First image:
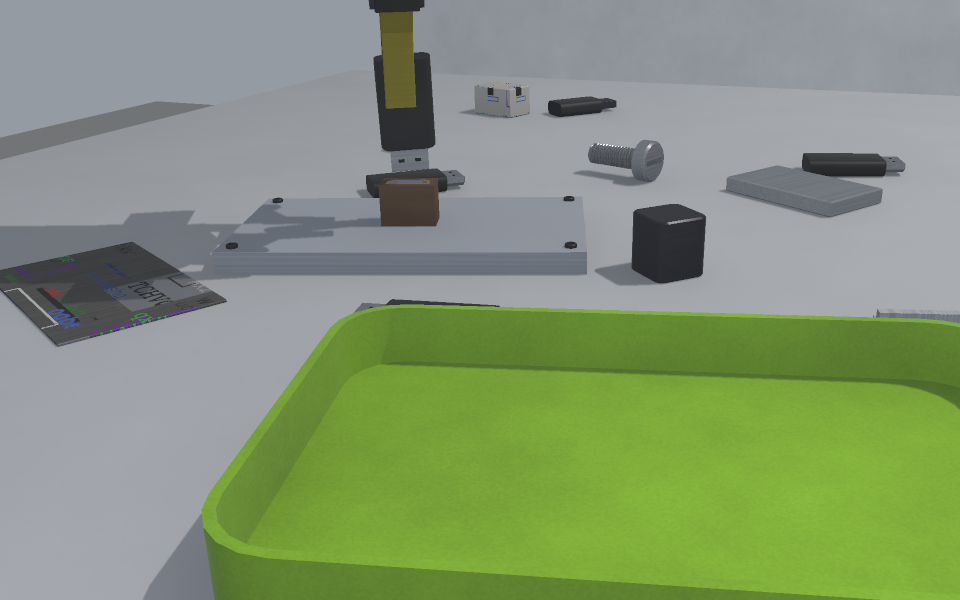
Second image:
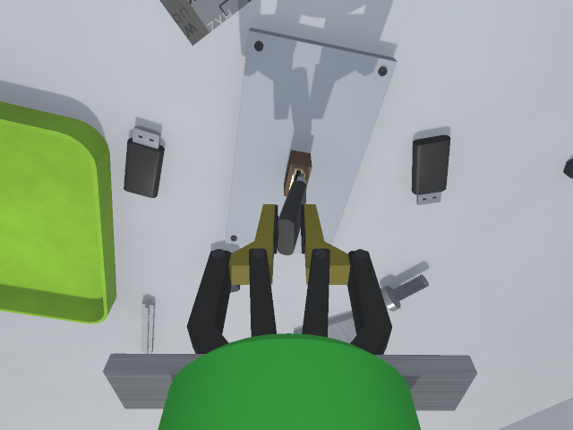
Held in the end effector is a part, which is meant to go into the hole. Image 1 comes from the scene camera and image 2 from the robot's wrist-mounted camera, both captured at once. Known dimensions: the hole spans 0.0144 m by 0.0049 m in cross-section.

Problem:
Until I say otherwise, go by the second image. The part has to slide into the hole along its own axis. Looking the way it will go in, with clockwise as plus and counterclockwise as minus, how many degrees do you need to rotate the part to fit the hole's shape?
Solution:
+10.9°
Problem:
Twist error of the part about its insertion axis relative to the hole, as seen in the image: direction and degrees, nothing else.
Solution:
counterclockwise 10.9°
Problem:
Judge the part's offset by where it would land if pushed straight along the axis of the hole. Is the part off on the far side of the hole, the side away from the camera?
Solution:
Yes
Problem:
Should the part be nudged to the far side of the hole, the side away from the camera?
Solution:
No
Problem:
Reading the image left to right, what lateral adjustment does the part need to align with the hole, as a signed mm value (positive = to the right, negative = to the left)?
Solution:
-2.2 mm
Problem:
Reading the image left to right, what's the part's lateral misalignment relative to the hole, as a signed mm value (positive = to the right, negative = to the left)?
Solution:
+2.2 mm
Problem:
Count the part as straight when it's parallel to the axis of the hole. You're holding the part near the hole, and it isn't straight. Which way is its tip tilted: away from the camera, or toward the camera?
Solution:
away
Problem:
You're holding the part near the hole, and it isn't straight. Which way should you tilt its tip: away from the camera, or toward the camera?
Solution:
toward
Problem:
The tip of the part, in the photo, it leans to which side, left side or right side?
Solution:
right
